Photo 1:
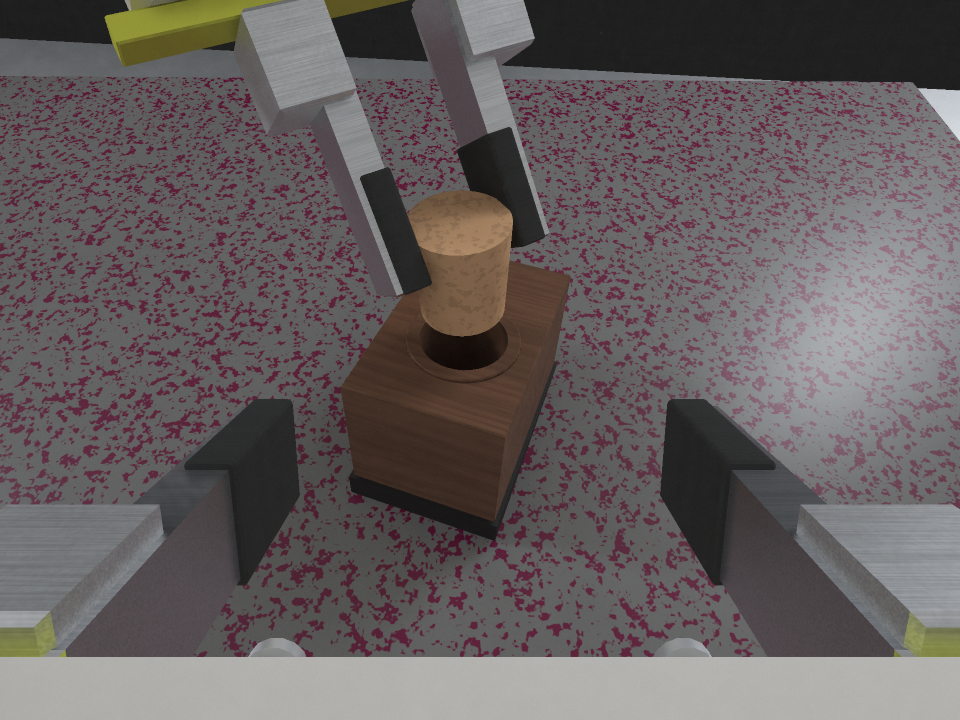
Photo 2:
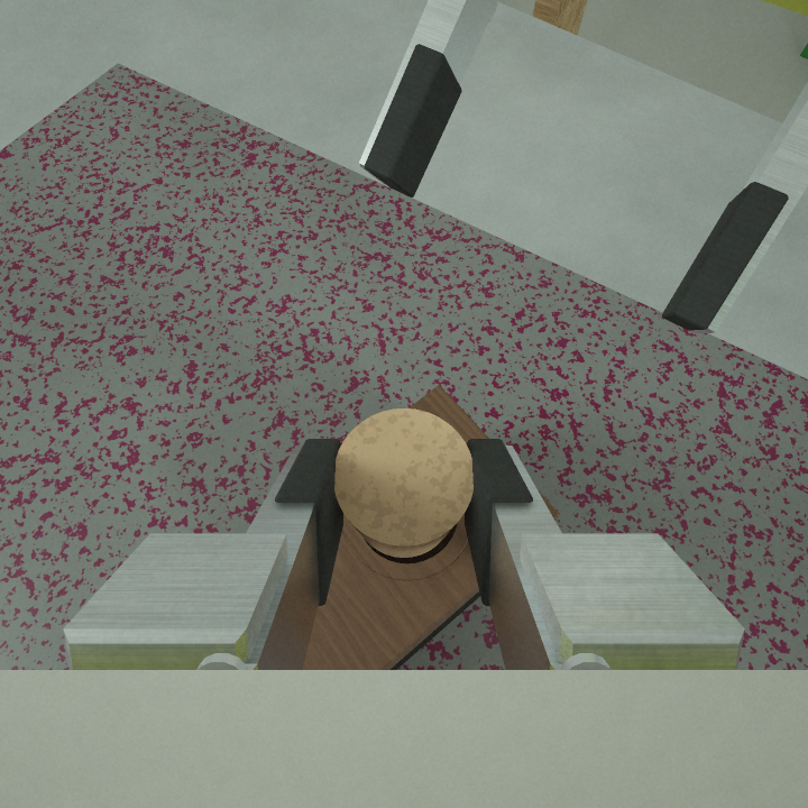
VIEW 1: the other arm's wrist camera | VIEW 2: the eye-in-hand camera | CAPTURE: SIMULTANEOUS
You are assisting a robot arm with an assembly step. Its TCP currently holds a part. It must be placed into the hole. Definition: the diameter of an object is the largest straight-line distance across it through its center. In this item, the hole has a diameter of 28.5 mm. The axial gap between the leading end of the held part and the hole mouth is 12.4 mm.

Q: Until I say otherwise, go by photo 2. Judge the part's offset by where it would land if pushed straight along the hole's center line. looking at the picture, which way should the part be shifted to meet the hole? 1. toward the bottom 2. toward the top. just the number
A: 2
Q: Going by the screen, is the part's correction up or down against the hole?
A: The correction is up on the screen.
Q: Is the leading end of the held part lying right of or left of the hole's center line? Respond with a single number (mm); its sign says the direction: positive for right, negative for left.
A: 0.0
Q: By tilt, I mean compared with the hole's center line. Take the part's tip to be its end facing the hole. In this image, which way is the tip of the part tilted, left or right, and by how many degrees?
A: Left, 4.4 degrees
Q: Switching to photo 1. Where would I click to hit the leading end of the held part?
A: (462, 306)
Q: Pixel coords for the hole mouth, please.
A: (463, 337)
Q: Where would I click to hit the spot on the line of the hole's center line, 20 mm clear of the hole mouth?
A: (466, 289)
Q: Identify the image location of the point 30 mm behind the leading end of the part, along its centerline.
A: (459, 226)
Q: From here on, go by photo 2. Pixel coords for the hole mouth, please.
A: (407, 511)
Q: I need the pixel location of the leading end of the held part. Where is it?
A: (404, 506)
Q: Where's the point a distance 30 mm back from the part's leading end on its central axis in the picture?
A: (404, 475)
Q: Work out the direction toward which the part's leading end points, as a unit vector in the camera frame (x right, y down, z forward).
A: [0.00, 0.38, 0.93]
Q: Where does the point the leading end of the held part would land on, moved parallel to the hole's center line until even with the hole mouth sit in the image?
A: (407, 515)
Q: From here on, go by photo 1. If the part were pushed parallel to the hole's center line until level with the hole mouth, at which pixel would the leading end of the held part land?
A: (461, 335)
